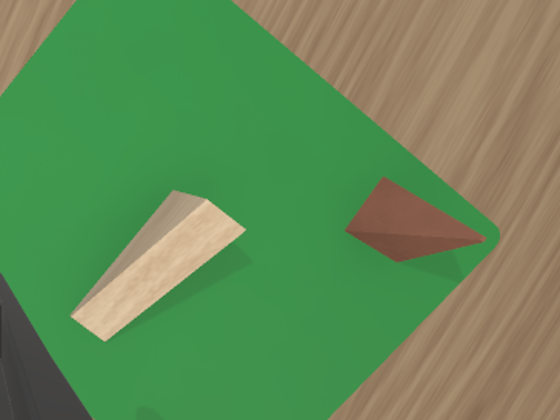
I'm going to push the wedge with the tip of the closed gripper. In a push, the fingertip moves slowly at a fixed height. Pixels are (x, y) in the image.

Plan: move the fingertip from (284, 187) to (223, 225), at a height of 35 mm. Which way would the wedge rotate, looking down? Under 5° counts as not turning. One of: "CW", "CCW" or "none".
none
